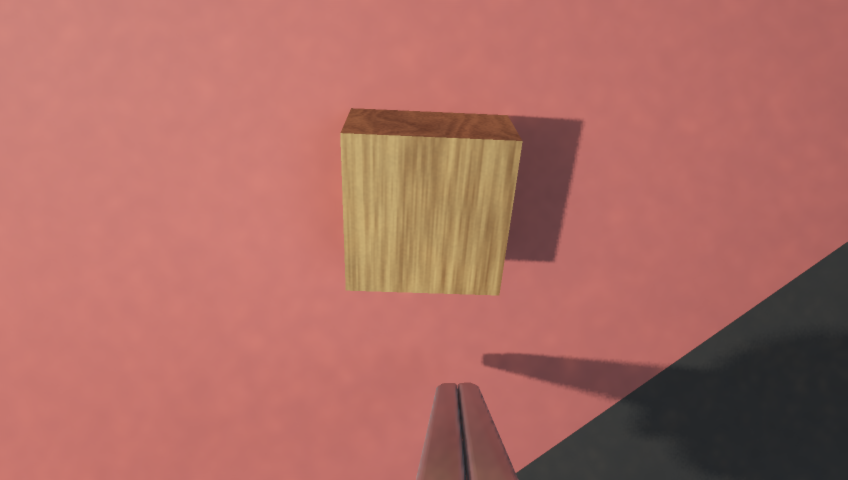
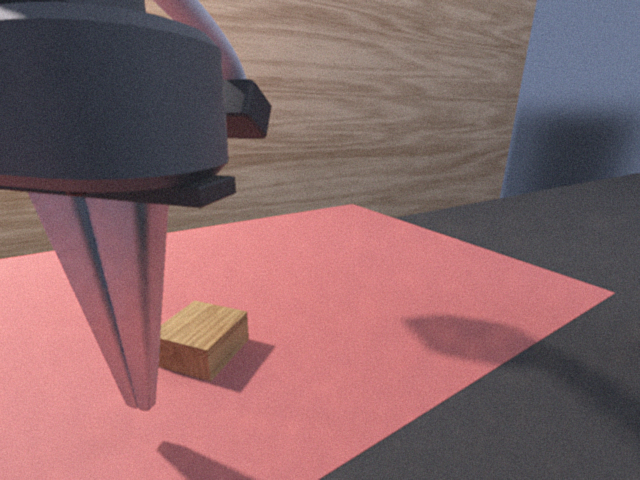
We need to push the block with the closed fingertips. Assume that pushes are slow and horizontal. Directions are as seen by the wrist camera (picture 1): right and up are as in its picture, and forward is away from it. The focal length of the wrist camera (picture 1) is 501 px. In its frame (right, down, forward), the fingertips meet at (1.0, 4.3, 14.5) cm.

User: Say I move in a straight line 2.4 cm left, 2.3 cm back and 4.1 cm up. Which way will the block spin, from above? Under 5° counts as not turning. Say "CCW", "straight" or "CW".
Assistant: CW

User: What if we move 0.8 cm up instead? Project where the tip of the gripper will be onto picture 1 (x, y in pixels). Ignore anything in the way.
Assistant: (457, 358)
